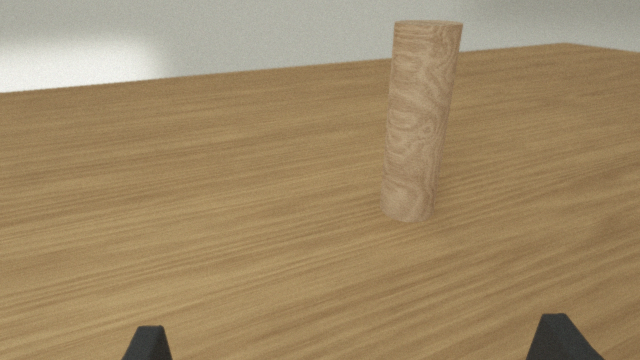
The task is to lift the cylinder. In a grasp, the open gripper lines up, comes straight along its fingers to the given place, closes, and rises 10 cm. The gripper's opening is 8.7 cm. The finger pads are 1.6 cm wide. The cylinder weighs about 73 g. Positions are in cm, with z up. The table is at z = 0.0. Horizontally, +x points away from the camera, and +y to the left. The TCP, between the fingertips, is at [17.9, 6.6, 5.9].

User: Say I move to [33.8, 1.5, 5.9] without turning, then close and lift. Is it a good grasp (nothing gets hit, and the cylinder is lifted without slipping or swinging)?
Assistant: Yes
